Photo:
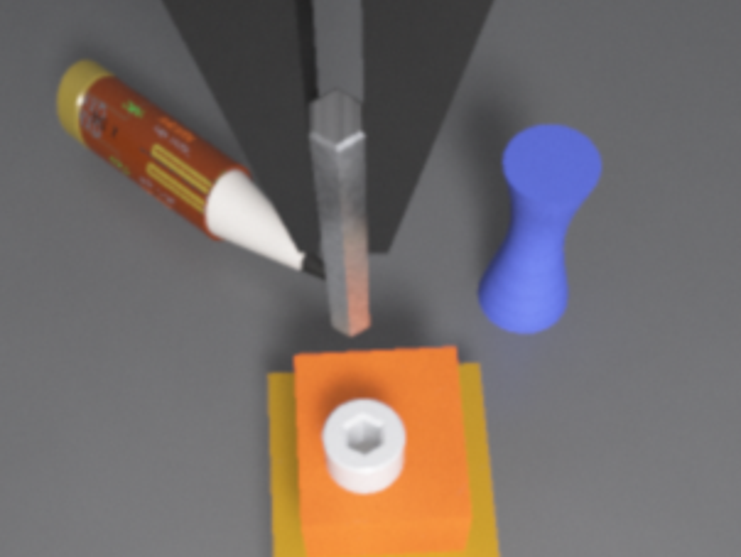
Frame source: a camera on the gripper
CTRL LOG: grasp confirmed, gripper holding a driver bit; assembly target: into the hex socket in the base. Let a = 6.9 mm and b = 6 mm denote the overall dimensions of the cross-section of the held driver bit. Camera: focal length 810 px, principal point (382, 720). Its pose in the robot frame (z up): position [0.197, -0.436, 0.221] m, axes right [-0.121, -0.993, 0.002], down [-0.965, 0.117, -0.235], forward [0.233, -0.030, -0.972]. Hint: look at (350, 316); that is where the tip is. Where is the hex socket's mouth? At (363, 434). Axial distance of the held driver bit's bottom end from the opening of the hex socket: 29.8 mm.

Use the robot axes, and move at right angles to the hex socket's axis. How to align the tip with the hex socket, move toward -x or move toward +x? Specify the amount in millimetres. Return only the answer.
2.5 mm -x

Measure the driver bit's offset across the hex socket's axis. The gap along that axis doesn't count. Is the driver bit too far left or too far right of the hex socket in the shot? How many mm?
Left, 1.4 mm

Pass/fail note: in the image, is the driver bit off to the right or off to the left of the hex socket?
Off to the left

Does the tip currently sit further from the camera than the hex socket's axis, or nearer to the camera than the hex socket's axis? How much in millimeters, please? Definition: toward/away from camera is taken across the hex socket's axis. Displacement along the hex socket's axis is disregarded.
2.4 mm further

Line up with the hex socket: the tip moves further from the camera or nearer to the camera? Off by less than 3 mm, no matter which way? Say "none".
none

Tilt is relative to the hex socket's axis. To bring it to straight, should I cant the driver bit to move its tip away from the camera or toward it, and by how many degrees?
Tip toward the camera, 15°

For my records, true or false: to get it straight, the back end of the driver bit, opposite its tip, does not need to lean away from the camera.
False

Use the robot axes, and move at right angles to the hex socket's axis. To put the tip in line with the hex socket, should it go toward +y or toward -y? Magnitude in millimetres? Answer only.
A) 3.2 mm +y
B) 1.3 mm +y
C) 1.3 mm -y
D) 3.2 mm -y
C

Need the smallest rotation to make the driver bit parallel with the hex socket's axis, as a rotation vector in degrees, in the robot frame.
[2, 15, 0]

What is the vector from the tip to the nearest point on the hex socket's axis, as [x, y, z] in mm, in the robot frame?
[-2.5, -1.3, 0.0]

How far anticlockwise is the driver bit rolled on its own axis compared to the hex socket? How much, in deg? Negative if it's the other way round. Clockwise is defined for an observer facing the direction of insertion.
-3

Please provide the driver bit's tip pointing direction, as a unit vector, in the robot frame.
[0.26, -0.03, -0.97]
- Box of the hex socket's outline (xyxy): [346, 417, 381, 450]
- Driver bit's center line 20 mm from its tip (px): (345, 248)
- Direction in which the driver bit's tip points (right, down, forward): [-0.01, -0.03, 1.00]
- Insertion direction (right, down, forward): [0.00, 0.23, 0.97]
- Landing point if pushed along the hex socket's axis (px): (356, 423)
